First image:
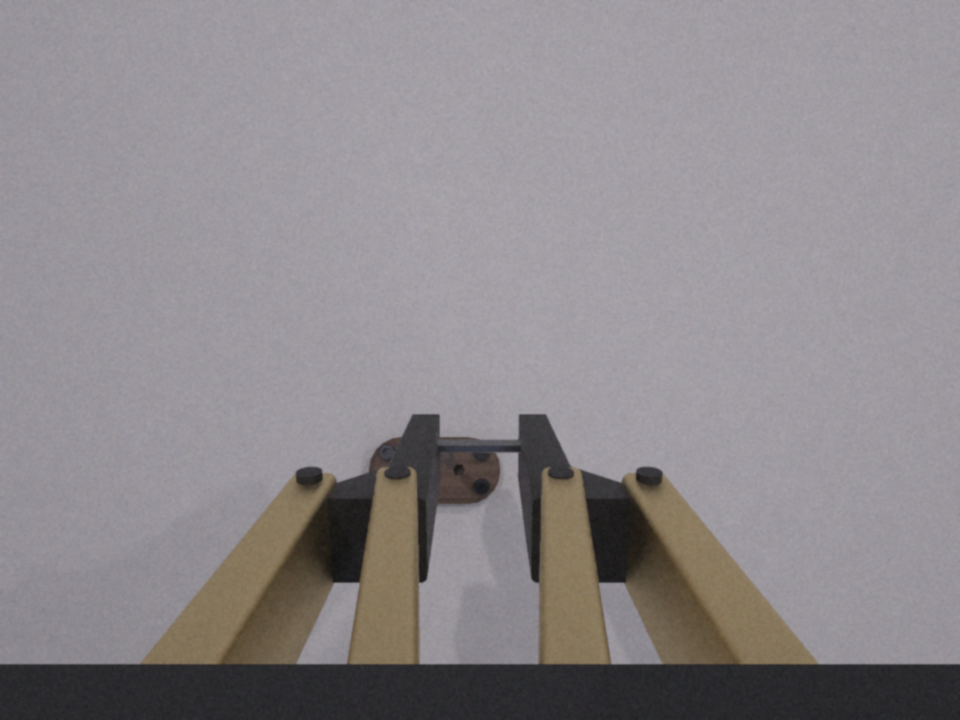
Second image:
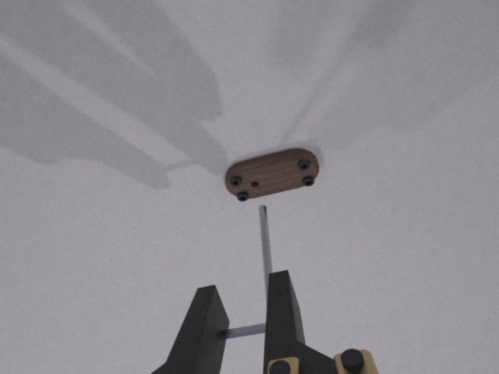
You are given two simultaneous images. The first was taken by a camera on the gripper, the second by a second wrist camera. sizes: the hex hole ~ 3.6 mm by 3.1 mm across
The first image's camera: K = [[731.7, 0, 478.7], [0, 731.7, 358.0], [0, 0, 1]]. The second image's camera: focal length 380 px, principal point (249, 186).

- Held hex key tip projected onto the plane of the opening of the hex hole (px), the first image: (451, 467)

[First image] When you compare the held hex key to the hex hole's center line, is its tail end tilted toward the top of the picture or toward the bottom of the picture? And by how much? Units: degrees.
Up, 1 degree
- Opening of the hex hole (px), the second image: (254, 184)
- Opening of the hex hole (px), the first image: (459, 470)
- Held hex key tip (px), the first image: (450, 464)

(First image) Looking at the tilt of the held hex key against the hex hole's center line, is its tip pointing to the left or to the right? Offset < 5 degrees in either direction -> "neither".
neither

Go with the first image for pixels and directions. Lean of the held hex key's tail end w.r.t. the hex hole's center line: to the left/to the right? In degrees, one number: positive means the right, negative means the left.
0
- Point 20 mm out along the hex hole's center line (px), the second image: (257, 224)
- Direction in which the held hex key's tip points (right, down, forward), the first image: [-0.01, 0.23, 0.97]
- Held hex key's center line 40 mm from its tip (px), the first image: (445, 449)
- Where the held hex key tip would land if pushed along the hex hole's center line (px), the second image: (260, 184)
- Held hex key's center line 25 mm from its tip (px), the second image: (267, 264)
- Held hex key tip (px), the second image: (262, 206)
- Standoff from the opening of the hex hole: 11.9 mm
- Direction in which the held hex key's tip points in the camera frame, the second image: [-0.04, -0.74, 0.67]

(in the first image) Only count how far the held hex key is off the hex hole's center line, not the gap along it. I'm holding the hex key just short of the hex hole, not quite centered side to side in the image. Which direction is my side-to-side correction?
Rightward.
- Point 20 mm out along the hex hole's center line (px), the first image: (457, 465)
